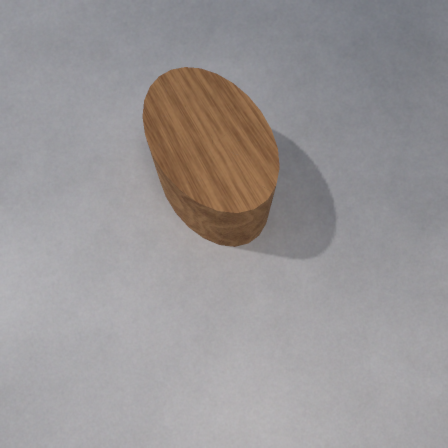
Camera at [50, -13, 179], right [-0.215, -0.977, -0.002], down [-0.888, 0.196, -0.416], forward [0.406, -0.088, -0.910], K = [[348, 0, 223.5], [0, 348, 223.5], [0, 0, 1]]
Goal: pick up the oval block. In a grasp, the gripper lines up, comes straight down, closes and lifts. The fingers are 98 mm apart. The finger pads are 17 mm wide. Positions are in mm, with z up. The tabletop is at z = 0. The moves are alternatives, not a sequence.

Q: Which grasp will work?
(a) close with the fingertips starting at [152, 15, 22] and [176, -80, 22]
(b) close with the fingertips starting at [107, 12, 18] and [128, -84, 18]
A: (a)

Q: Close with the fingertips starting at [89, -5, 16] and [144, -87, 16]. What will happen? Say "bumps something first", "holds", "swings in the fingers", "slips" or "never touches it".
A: slips

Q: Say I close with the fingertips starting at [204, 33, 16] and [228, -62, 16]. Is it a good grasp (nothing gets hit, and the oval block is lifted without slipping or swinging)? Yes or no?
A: No

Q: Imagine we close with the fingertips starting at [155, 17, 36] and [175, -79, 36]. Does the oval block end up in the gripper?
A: Yes.

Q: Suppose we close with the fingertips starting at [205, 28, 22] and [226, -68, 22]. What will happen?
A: A finger catches its edge, and pushes it aside.

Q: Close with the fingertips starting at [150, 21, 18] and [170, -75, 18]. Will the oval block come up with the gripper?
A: Yes

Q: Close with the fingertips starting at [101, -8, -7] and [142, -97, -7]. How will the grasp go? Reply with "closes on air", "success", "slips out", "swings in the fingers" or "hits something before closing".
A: hits something before closing

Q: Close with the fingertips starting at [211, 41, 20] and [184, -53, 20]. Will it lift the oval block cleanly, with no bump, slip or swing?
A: No.
